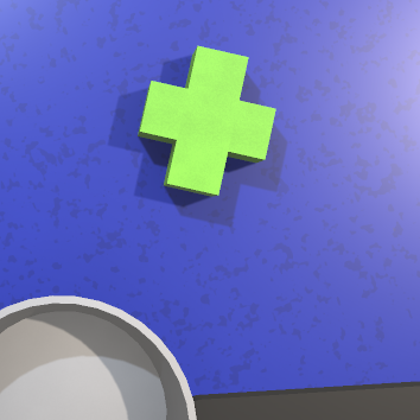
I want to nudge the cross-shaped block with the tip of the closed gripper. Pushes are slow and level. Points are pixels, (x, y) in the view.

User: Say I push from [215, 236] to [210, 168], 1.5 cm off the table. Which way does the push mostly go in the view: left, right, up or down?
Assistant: up

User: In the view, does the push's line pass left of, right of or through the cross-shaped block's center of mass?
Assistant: Through it

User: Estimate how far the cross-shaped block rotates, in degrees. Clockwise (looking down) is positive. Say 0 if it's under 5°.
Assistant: 0
